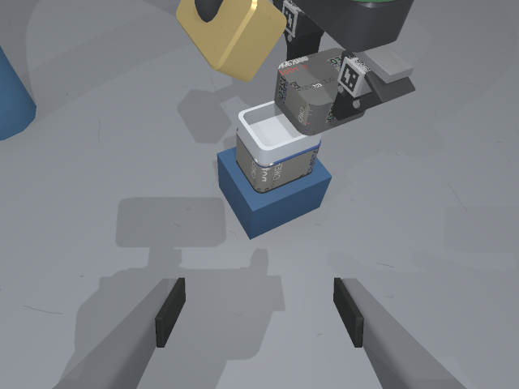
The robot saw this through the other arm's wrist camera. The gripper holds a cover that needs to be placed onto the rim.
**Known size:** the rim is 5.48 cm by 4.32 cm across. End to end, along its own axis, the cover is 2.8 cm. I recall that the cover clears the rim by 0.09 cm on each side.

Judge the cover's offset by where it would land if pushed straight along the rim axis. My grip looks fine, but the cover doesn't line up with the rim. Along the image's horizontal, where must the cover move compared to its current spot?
To the left of it.
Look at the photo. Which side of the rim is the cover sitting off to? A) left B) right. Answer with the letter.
B
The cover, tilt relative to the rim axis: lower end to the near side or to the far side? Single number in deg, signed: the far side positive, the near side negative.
0
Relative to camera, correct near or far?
Near
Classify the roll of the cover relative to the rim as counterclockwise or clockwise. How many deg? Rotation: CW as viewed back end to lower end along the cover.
0 degrees
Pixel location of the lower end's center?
(319, 105)
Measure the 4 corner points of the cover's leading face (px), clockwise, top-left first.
(269, 97), (332, 77), (369, 114), (304, 139)
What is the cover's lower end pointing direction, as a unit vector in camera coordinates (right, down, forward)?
[-0.07, 0.55, 0.83]
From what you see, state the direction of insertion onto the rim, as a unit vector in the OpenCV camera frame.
[-0.07, 0.55, 0.83]
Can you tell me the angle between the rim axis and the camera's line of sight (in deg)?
47
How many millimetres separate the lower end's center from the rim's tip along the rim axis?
1 mm
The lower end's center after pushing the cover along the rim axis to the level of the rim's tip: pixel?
(319, 106)
